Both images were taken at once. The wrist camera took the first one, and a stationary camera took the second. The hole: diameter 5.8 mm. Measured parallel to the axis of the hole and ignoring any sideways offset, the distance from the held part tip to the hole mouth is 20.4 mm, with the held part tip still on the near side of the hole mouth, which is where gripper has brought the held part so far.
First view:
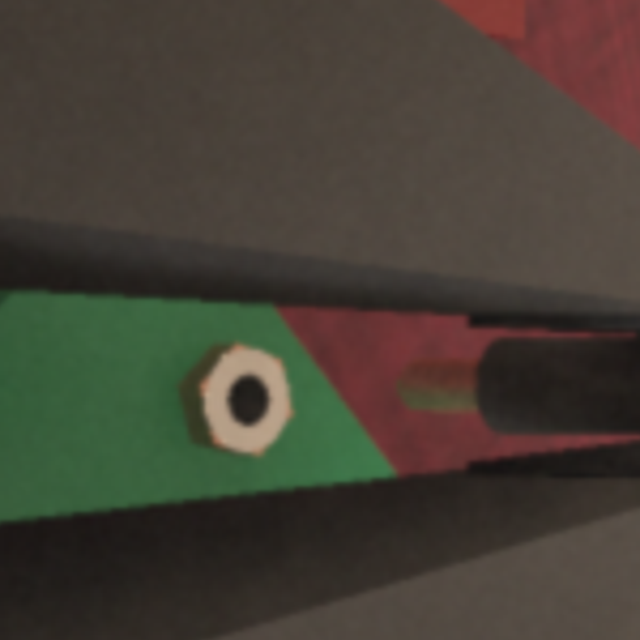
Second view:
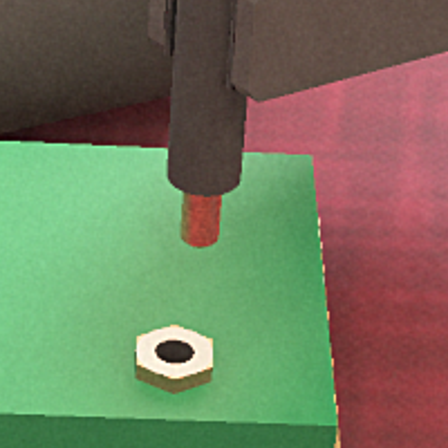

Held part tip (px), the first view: (409, 384)
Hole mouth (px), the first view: (248, 400)
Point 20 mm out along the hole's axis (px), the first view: (414, 402)
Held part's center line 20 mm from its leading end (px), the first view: (584, 386)
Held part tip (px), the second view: (199, 240)
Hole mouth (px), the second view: (174, 351)
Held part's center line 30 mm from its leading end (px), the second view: (212, 57)
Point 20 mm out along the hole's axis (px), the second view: (182, 240)
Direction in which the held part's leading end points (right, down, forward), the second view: [-0.08, 0.81, 0.58]
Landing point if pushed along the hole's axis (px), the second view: (190, 353)
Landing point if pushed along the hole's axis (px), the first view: (238, 383)
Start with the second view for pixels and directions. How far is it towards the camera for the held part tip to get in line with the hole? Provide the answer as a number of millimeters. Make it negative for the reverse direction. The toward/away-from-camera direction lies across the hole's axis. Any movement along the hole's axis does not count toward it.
-0.2
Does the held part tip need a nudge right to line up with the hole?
No
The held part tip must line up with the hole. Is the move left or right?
Left
